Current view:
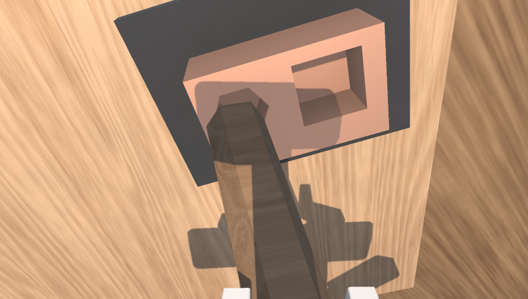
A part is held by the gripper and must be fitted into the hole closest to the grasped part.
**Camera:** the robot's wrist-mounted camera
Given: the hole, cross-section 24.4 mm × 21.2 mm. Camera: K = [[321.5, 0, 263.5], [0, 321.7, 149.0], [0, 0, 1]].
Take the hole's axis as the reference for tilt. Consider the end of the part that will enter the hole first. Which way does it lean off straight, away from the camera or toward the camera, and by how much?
Toward the camera, 19°

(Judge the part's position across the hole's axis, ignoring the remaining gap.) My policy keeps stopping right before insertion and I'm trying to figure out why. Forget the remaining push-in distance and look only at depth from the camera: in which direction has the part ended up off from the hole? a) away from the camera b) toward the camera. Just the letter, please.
b

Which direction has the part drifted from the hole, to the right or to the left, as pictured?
It has drifted to the left.

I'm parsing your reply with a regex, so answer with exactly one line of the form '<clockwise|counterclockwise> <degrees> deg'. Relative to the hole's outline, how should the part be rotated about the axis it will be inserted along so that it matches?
counterclockwise 15 deg

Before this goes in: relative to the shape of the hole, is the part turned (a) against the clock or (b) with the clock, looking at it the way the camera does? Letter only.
b

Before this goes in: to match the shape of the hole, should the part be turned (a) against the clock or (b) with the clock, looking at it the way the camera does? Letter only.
a

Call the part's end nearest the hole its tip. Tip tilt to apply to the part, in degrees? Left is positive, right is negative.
-8°

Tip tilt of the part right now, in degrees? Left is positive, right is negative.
+8°
